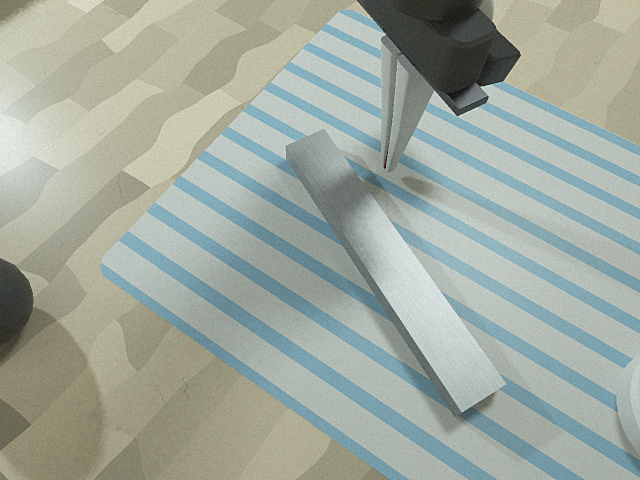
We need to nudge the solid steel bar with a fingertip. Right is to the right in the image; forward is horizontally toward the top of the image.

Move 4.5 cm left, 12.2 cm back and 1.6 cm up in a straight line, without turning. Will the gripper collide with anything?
Yes.
